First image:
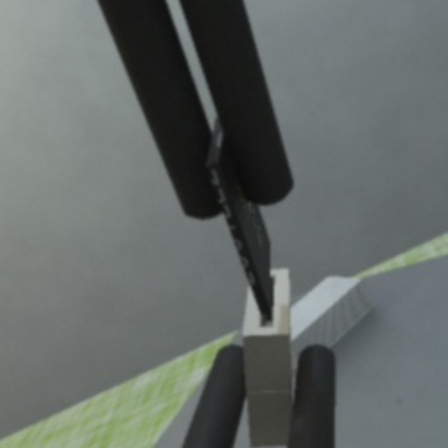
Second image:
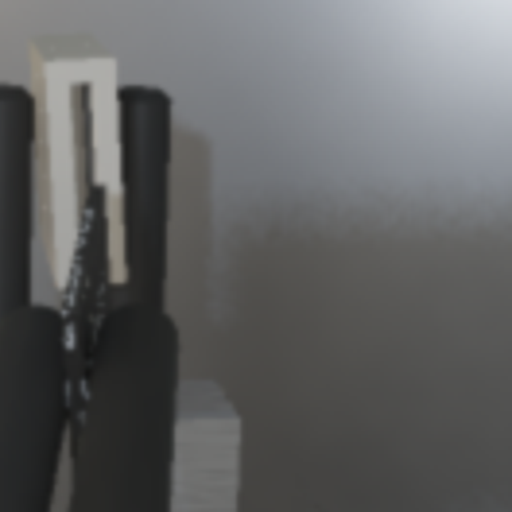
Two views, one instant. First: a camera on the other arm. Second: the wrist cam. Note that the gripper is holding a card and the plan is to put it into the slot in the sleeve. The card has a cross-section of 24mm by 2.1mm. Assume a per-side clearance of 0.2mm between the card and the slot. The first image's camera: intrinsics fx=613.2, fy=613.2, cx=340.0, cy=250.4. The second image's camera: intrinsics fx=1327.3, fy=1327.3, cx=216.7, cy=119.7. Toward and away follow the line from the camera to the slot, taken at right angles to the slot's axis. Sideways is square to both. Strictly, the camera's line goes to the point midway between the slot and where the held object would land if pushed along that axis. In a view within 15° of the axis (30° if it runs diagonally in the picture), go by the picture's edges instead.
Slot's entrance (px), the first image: (268, 298)
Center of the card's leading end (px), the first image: (266, 276)
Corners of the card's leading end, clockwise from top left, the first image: (261, 245), (270, 243), (271, 313), (260, 315)
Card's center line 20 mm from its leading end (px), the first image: (237, 192)
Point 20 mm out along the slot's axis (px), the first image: (264, 214)
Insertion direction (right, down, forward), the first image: [0.00, 0.92, 0.39]
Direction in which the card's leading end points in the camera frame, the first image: [0.20, 0.80, 0.56]
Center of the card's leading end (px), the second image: (102, 267)
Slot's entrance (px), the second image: (86, 174)
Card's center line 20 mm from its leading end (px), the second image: (87, 349)
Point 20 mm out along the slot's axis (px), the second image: (105, 210)
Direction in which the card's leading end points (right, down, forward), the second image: [0.00, -0.37, 0.93]
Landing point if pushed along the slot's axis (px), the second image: (92, 246)
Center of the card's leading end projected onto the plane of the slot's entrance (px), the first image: (268, 321)

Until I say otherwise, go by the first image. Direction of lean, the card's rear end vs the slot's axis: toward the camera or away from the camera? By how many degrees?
10.3° toward

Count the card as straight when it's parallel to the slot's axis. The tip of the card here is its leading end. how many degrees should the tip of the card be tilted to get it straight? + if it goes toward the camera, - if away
+10.3°

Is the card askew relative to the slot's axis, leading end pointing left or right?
Right

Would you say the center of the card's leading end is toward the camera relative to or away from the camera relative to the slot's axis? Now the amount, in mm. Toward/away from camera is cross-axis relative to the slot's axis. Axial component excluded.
10 mm toward

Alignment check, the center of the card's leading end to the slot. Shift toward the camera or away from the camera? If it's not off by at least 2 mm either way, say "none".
Away

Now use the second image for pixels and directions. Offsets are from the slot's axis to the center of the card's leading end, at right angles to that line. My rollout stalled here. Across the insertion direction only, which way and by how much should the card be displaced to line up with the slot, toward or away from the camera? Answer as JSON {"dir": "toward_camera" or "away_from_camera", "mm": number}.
{"dir": "toward_camera", "mm": 10}
